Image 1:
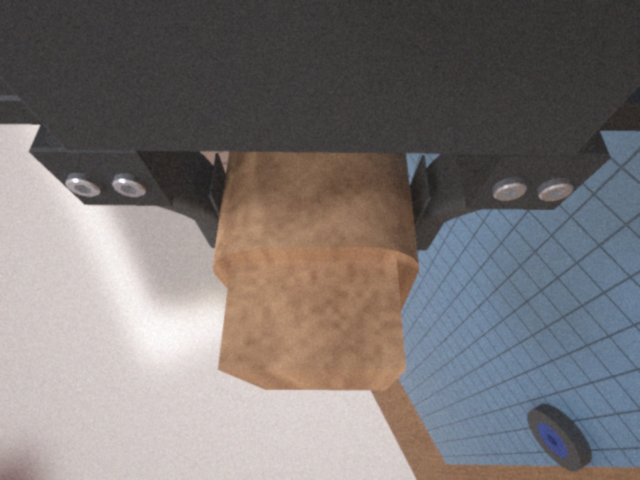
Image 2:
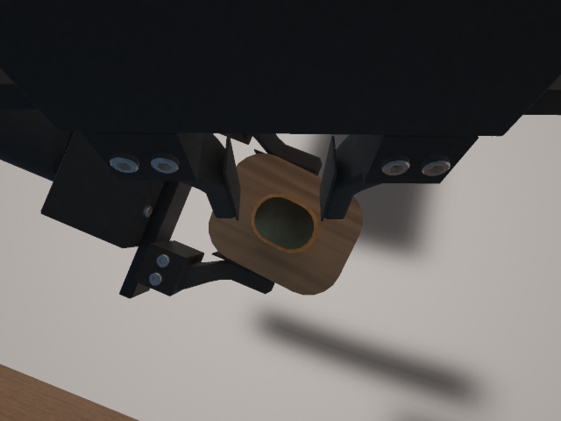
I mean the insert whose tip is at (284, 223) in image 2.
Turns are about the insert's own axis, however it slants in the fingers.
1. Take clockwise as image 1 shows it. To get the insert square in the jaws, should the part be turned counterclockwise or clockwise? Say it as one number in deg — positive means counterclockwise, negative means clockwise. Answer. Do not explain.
-4

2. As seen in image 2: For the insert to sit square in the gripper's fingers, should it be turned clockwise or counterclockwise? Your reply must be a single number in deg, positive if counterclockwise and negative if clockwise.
4

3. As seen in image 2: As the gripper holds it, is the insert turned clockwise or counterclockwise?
clockwise

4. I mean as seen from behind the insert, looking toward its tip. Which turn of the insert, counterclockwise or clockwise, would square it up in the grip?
clockwise
